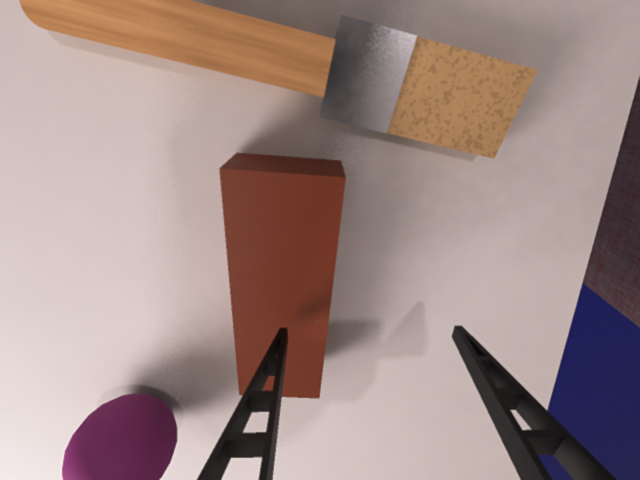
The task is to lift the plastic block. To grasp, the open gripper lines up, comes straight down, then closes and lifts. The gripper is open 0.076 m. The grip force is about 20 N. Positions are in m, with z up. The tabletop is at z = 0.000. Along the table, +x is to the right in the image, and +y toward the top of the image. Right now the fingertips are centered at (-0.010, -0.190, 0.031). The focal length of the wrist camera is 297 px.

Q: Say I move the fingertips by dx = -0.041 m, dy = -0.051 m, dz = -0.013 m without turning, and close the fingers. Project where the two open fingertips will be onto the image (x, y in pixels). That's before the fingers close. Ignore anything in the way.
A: (224, 380) and (355, 379)

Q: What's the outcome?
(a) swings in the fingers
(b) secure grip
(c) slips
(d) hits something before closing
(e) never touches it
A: b

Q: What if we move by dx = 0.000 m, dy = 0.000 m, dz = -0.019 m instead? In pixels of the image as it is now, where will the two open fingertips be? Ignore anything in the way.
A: (291, 304) and (438, 303)

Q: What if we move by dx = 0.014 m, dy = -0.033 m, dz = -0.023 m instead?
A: (319, 344) and (449, 342)
